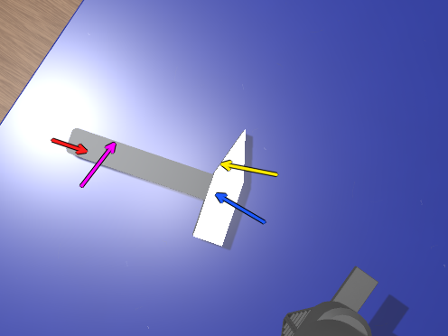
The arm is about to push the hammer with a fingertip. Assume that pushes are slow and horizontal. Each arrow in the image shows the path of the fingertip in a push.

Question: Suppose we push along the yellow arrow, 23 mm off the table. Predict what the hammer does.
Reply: It slides, and turns counterclockwise by about 25° (seen from above).
